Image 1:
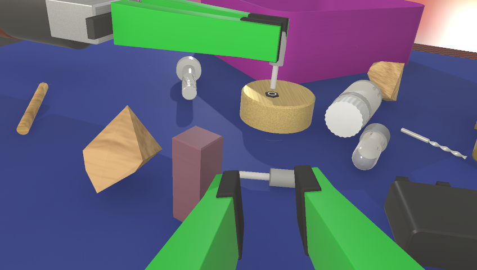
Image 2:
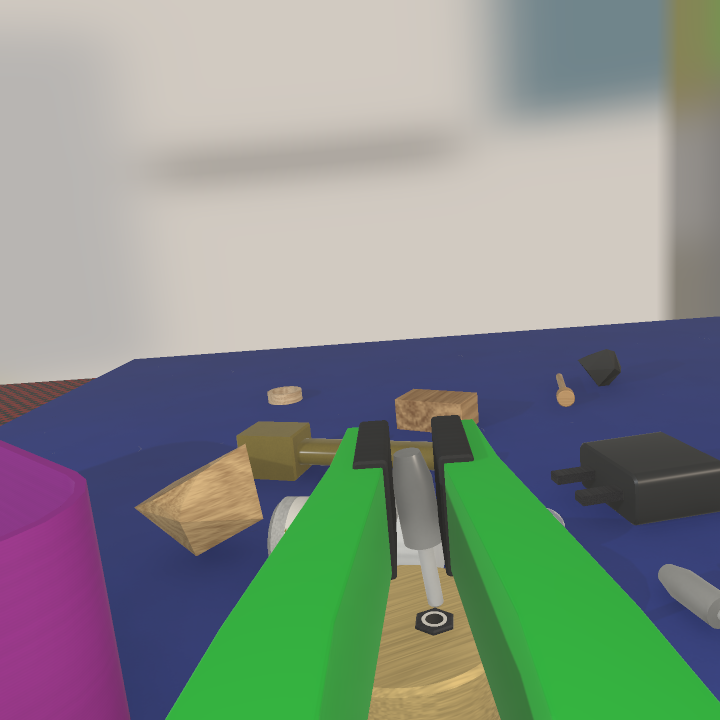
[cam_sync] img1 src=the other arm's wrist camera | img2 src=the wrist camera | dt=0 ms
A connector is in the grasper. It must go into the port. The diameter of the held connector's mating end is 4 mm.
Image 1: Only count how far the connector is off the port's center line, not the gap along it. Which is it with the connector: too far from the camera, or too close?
Too close to the camera, 1 mm.
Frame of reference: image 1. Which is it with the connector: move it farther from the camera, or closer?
Move it farther from the camera, 1 mm.
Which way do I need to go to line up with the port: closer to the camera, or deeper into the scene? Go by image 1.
Deeper into the scene.
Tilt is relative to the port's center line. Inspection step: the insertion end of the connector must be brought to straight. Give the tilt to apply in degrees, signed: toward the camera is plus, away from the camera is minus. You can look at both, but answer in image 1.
-6°
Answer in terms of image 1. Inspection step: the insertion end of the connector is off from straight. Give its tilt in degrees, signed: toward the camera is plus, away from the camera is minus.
6°
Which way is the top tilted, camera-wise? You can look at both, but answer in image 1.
Away from the camera.
